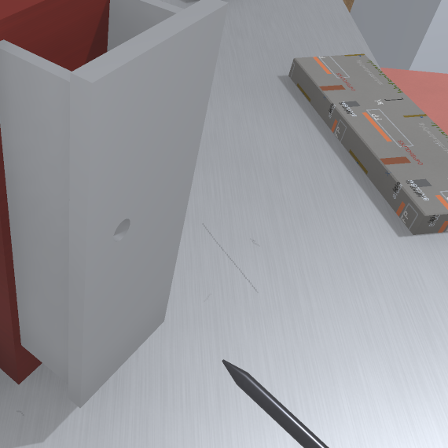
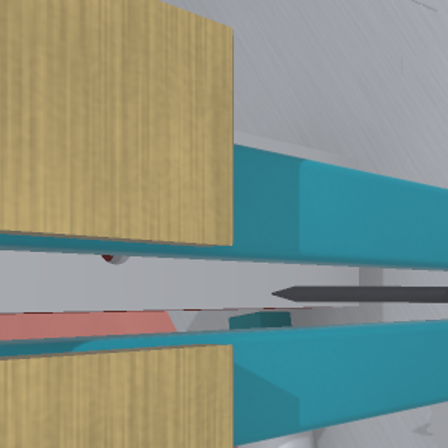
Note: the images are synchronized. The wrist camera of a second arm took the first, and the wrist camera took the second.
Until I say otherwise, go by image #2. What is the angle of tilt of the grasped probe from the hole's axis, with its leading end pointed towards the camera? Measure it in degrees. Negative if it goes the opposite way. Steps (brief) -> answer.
Leading end at (272, 293)
30 mm back along its center line: (415, 294)
If it were straight, that would be at (391, 293)
The difference has a component of 28.8 px farther from the camera
At about 3.47 px/mm, that's 28.8 / 3.47 = 8.3 mm
Its back end leans asin(8.3 / 30) = 16° that way, so its leading end points closer to the camera
So: +16
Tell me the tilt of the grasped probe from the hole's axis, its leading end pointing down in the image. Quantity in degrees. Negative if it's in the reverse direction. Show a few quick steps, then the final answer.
Leading end at (272, 293)
30 mm back along its center line: (415, 294)
If it were straight, that would be at (391, 293)
The difference has a component of 2.7 px down in the image
At about 4.98 px/mm, that's 2.7 / 4.98 = 0.5 mm
Its back end leans asin(0.5 / 30) = 1° that way, so its leading end points up in the image
So: -1
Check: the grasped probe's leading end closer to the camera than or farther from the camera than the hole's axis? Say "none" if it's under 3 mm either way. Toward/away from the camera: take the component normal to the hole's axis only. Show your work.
Image #2: leading end at (272, 293), hole at (115, 249)
Image #1: leading end at (222, 360), hole at (121, 230)
Let g be the gap along the axis, d the offset away from image #2's camera, and s the offset downward in image #2
s ≈ 9.7 mm
In image #2 it looks 24.7 mm out along the axis: 0.55 g + 0.83 d - 0.04 s = 24.7
In image #1 it looks 31.8 mm out along the axis: 0.92 g + 0.32 d - 0.24 s = 31.8
Solving: g = 34.5 mm, d = 7.3 mm
So: farther
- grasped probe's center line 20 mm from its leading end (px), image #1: (301, 433)
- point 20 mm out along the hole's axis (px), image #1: (192, 274)
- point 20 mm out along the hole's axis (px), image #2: (185, 247)
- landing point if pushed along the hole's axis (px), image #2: (151, 293)
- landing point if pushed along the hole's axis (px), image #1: (95, 272)
